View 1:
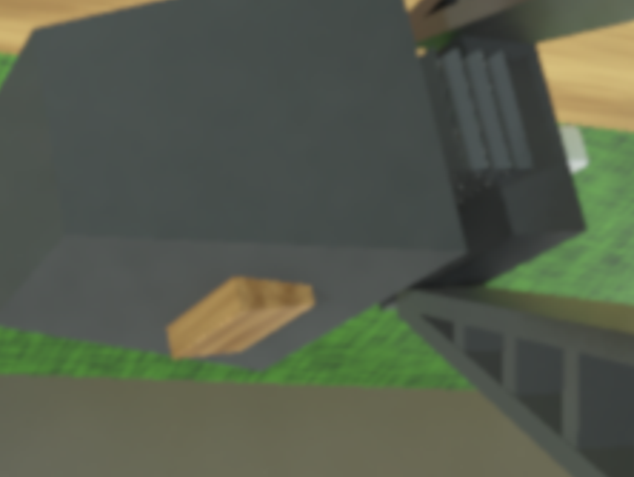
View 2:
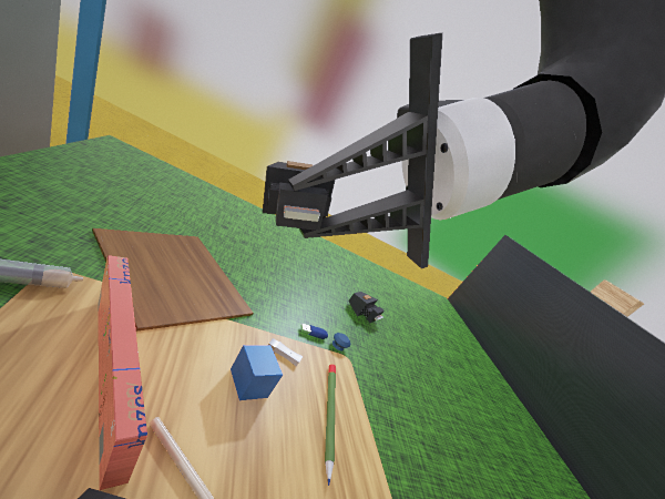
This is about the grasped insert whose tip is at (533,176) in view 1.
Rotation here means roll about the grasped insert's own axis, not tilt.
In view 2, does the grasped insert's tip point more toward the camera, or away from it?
toward
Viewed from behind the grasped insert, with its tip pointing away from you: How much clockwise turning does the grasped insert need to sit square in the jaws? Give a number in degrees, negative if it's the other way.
21
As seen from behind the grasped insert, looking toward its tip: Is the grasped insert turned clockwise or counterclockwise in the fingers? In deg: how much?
counterclockwise, 21°
